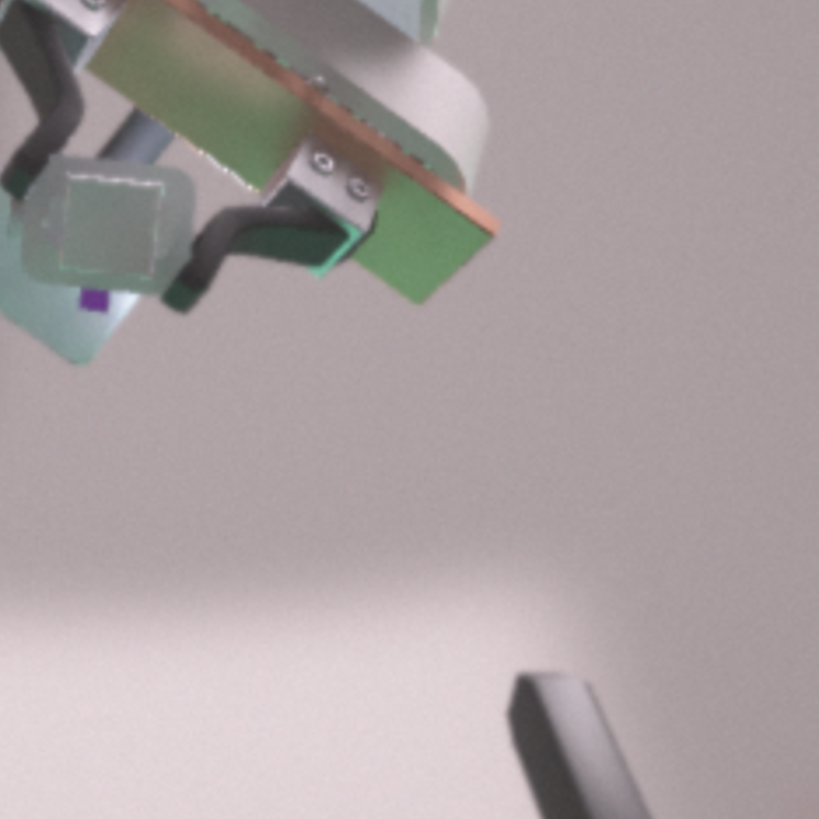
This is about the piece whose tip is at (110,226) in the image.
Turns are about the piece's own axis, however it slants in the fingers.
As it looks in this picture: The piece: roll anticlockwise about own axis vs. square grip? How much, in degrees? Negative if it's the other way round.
29

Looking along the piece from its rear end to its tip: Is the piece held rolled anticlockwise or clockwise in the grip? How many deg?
29 degrees clockwise

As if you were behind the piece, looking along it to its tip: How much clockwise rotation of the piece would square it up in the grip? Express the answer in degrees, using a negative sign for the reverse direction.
-29

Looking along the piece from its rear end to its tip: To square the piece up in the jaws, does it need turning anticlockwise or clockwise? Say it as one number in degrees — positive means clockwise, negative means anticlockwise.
-29
